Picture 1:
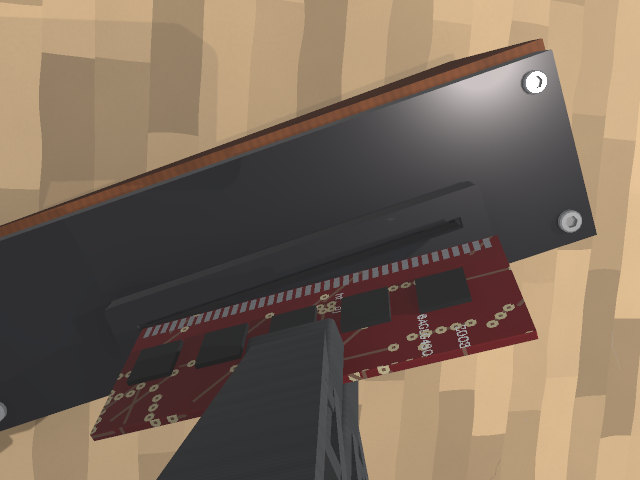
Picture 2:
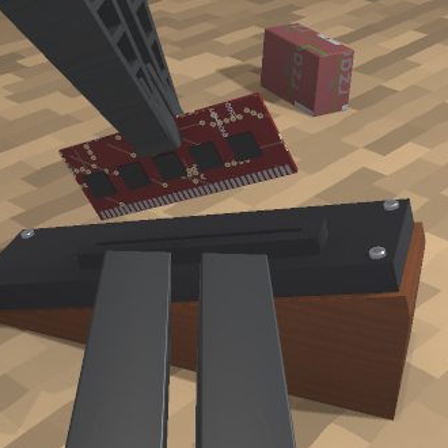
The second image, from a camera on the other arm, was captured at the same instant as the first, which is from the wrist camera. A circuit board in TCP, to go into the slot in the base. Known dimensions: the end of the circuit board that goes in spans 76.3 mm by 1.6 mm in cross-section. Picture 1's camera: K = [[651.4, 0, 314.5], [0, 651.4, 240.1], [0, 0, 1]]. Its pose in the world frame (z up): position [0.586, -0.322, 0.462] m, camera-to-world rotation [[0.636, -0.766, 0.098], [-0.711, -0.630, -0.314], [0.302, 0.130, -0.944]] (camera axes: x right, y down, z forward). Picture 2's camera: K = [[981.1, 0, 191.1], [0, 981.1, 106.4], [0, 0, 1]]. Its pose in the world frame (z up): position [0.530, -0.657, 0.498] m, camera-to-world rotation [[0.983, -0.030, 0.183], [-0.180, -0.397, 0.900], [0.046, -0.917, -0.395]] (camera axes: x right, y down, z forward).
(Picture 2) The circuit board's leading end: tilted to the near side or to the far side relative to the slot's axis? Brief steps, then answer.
Leading end at (195, 196)
10 mm back along its center line: (182, 174)
If it were straight, that would be at (188, 170)
The difference has a component of 1.3 px to the near side
At about 1.07 px/mm, that's 1.3 / 1.07 = 1.2 mm
Its rear end leans asin(1.2 / 10) = 7° that way, so its leading end points to the far side
Final answer: far side
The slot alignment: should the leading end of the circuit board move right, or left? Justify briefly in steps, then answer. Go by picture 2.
Leading end at (195, 196), slot at (195, 236)
Gap along the axis ≈ 14.4 mm
Pushed straight in, it lands at (205, 234)
Its miss has a component of 9.9 px right
Scale that way ≈ 2.91 px/mm
Offset = 9.9 / 2.91 = 3.4 mm
Final answer: left
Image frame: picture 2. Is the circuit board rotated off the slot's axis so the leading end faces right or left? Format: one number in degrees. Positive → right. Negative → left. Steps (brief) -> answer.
Leading end at (195, 196)
10 mm back along its center line: (182, 174)
If it were straight, that would be at (188, 170)
The difference has a component of 6.8 px left
At about 2.98 px/mm, that's 6.8 / 2.98 = 2.3 mm
Its rear end leans asin(2.3 / 10) = 13° that way, so its leading end points right
Final answer: 13
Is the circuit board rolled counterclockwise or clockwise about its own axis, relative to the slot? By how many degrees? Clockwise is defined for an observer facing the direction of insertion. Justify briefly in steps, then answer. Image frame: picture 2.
Across its leading end, its midline runs from (106, 218) to (293, 172)
Matched to the slot, that would run from (106, 218) to (293, 172)
So it's rolled about 0°
Final answer: 0 degrees
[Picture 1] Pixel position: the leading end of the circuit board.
(310, 287)
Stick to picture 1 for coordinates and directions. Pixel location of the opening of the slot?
(298, 277)
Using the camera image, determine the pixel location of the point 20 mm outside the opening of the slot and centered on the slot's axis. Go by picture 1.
(297, 306)
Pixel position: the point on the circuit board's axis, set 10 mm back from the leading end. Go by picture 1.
(307, 315)
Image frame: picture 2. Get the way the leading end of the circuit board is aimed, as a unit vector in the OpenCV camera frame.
[0.44, 0.80, 0.41]
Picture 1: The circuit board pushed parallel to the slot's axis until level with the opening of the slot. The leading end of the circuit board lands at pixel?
(309, 267)
